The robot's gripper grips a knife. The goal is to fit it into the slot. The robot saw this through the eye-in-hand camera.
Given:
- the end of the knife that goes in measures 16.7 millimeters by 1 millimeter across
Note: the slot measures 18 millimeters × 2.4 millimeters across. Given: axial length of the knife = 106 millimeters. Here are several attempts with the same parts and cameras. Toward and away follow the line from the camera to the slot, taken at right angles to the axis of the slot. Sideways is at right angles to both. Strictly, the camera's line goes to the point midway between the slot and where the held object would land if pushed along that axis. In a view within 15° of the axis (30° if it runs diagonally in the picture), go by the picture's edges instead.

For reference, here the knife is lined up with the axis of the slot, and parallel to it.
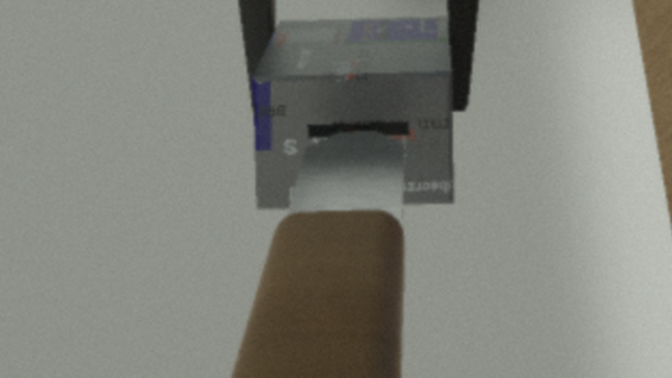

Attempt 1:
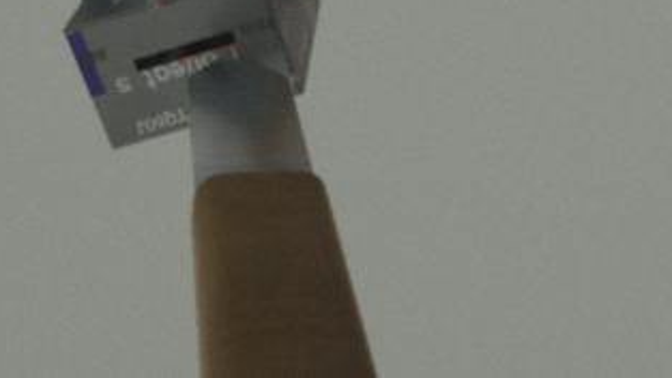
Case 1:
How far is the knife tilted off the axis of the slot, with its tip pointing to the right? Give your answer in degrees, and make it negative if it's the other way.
-11

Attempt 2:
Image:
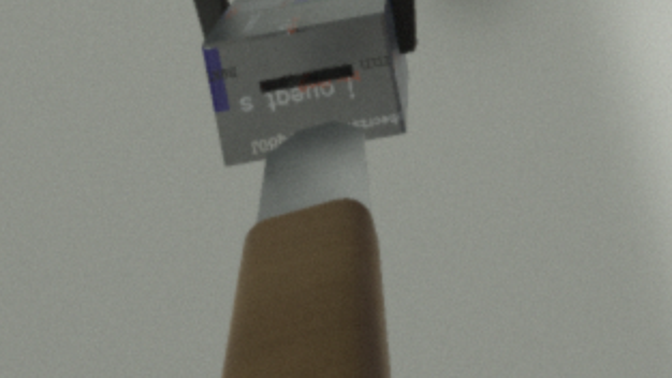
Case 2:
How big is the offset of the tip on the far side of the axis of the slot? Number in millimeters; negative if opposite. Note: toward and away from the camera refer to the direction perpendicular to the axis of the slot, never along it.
2.2
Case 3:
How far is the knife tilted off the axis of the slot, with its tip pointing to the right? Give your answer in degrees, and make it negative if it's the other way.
-4

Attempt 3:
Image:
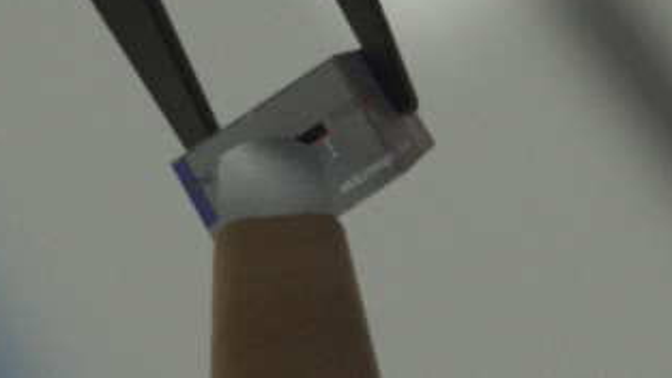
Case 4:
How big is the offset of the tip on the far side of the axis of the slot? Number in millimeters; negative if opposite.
0.4
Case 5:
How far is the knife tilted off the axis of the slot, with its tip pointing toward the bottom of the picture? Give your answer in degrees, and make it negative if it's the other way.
-18

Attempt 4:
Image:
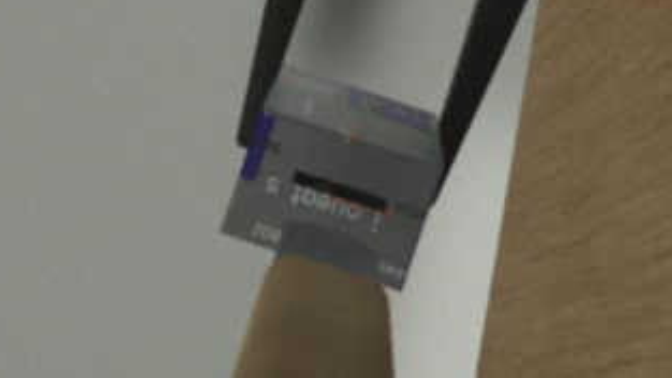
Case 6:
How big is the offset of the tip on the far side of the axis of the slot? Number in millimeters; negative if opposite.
3.9
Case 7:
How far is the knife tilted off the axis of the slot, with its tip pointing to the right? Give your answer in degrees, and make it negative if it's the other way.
-1

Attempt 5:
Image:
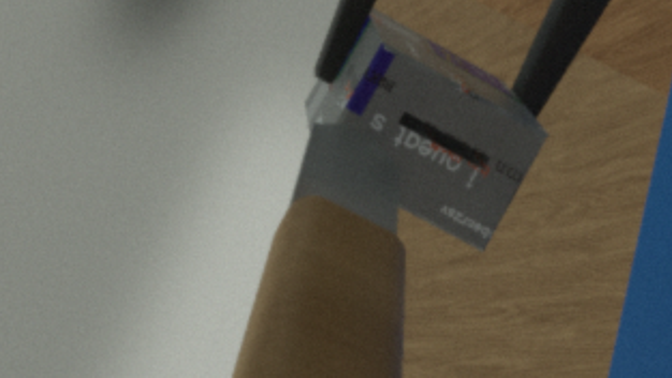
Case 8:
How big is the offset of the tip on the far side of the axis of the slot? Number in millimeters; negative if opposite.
-7.9
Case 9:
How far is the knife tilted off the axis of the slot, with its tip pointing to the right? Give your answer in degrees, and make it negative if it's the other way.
8

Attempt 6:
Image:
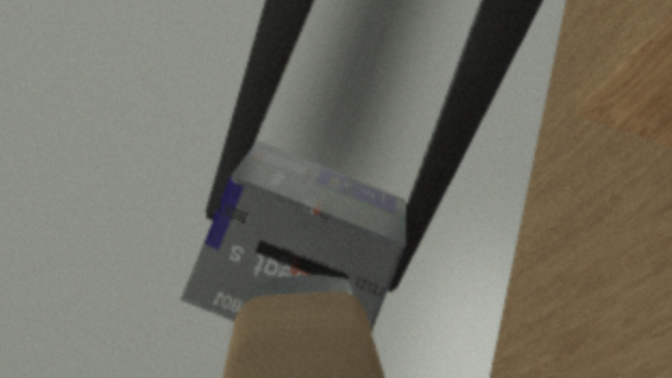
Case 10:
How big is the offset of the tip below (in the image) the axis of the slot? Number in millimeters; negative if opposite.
-1.6
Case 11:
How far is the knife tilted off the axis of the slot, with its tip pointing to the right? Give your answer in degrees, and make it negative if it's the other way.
-5

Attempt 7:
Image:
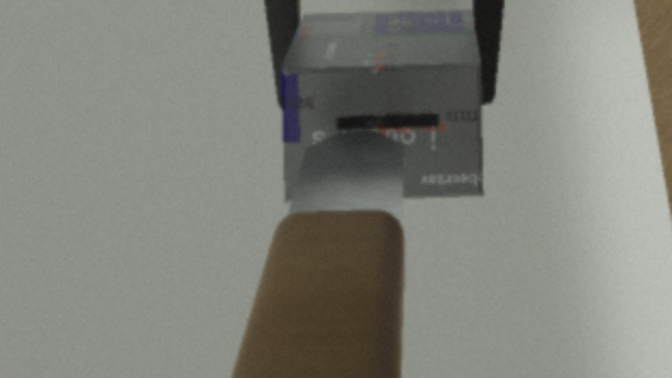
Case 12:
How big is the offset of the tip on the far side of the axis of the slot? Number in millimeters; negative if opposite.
2.5
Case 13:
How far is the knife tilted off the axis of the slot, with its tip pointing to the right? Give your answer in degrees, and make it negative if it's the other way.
0
